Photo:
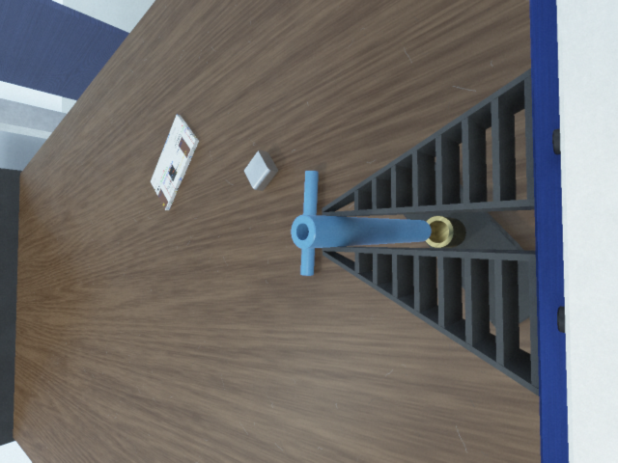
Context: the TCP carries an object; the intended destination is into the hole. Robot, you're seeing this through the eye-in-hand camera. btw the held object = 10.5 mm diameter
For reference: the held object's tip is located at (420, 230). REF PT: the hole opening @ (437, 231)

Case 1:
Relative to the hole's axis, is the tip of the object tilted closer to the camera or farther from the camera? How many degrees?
0 degrees

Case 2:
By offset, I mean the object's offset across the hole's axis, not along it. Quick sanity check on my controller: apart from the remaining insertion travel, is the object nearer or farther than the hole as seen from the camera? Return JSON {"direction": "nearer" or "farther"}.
{"direction": "nearer"}

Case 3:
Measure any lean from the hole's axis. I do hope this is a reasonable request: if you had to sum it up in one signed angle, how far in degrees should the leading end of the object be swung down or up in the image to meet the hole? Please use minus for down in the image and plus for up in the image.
-2°

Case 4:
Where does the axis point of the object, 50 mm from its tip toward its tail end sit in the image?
(363, 231)

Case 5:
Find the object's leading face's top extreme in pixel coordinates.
(421, 220)

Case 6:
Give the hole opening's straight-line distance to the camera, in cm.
20.0 cm

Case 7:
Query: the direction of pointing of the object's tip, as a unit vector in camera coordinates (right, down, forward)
[0.66, 0.02, 0.75]

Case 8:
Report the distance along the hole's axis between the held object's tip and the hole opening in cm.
2.2 cm

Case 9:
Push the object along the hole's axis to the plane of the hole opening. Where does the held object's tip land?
(439, 231)
